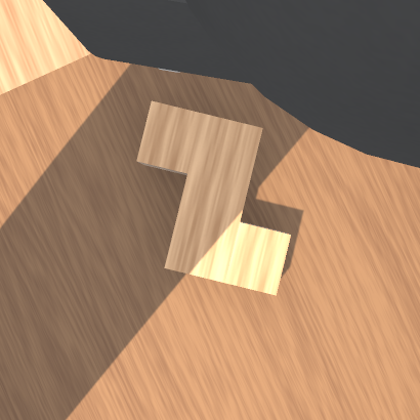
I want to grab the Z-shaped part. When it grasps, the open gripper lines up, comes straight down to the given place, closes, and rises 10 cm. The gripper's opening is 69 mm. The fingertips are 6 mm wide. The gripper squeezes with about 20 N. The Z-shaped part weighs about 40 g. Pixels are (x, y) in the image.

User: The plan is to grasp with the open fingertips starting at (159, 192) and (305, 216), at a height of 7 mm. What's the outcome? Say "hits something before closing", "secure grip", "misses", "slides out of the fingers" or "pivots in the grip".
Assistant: secure grip
